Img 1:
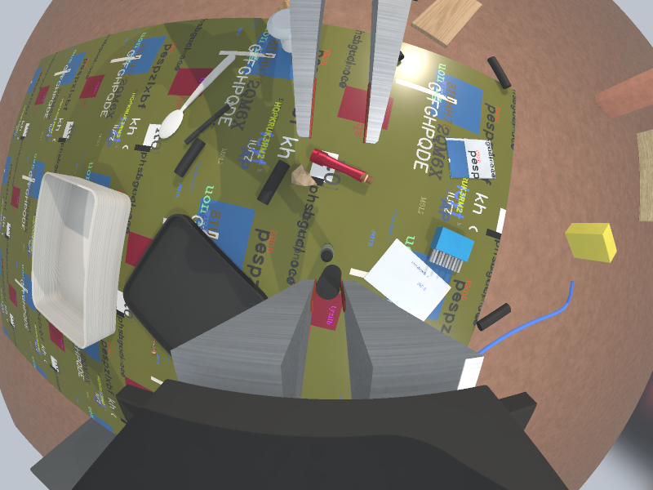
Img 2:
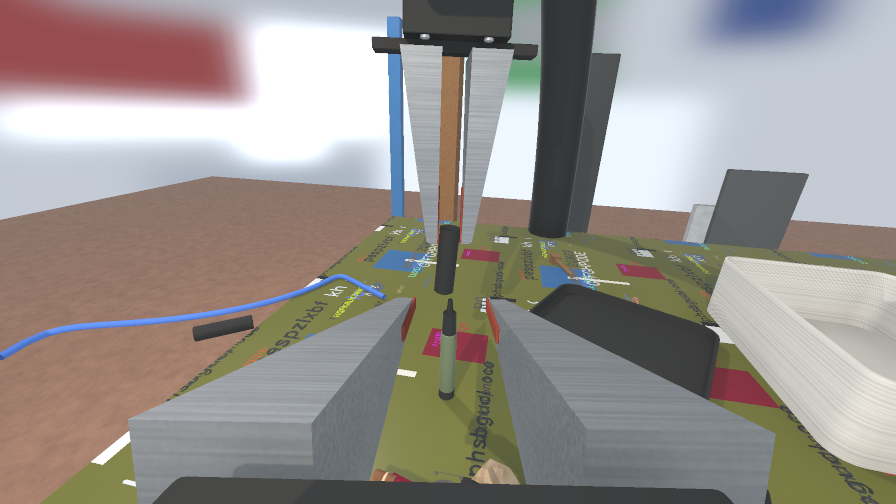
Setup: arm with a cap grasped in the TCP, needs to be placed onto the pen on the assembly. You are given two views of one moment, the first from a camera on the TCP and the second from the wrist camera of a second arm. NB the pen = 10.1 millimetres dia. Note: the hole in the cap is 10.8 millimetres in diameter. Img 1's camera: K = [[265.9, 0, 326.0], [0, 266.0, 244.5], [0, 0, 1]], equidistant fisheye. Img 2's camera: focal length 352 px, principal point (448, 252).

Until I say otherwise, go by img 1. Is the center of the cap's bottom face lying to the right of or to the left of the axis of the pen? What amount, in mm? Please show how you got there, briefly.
Leading end at (332, 273), pen at (326, 257)
Gap along the axis ≈ 0.6 mm
Pushed straight on, it lands at (332, 273)
Its miss has a component of 5.6 px right
Scale that way ≈ 1.4 px/mm
Offset = 5.6 / 1.4 = 4.0 mm
Answer: 4.0 mm right
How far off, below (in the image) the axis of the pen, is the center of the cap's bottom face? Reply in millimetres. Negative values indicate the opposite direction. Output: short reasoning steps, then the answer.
Leading end at (332, 273), pen at (326, 257)
Gap along the axis ≈ 0.6 mm
Pushed straight on, it lands at (332, 273)
Its miss has a component of 16.0 px toward the bottom of the picture
Scale that way ≈ 1.39 px/mm
Offset = 16.0 / 1.39 = 11.5 mm
Answer: +11.5
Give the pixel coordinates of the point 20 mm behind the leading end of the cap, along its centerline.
(330, 279)
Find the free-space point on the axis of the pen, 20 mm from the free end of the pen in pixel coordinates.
(326, 261)
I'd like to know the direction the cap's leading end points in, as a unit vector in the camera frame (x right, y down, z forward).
[0.07, -0.06, 1.00]
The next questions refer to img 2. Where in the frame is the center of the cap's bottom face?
(443, 290)
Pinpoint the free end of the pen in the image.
(450, 299)
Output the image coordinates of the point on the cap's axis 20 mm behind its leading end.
(446, 264)
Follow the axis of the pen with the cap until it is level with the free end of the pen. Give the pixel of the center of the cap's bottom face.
(443, 291)
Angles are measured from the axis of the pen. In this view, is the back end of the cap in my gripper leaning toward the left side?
No
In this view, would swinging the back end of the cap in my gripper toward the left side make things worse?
No
